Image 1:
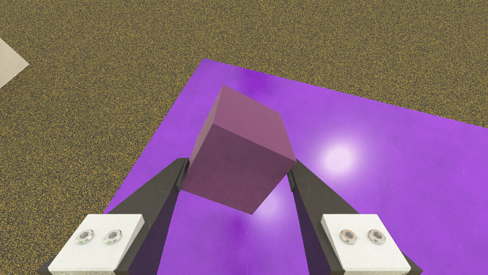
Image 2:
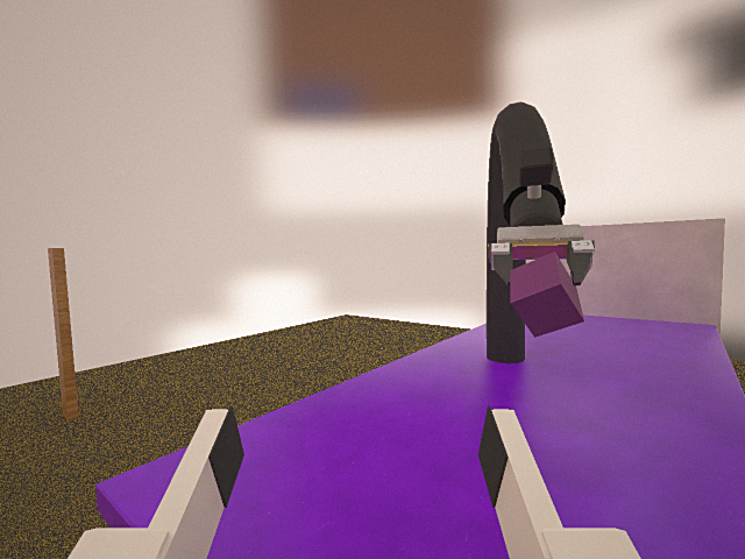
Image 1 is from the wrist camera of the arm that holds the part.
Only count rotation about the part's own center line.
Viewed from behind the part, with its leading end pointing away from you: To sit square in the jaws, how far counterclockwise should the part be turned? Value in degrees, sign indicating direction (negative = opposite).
28

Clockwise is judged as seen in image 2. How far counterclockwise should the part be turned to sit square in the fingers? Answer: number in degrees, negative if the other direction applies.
-28

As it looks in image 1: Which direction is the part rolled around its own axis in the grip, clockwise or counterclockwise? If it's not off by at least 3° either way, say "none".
clockwise

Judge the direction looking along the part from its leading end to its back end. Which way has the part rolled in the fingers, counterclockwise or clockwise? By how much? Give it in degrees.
counterclockwise, 28°
